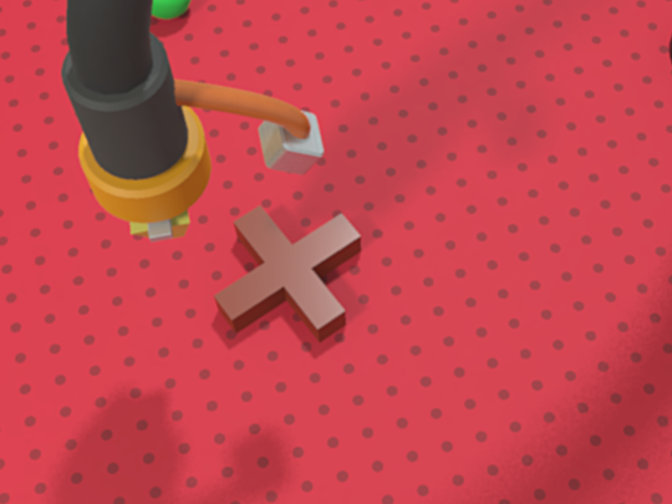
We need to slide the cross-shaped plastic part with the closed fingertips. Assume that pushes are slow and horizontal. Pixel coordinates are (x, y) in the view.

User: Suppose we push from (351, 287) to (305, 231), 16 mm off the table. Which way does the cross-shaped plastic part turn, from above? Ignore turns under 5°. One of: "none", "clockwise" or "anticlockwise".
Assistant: anticlockwise
